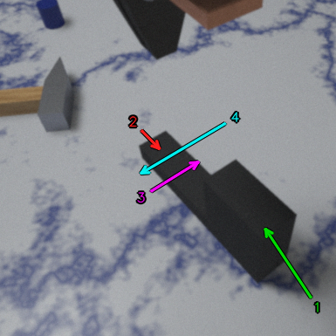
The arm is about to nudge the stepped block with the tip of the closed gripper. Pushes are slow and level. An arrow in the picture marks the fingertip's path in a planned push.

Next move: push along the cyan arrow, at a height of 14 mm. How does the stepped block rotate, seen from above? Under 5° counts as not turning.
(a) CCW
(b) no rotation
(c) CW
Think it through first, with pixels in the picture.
The push goes from (224, 123) to (141, 173).
In the picture, it goes mostly left.
The center of mass is at (226, 207). Projected to the push's height, it's at (226, 215).
The push's line passes above the center of mass.
Pushing left, above the center of mass, turns it counterclockwise.
Answer: a
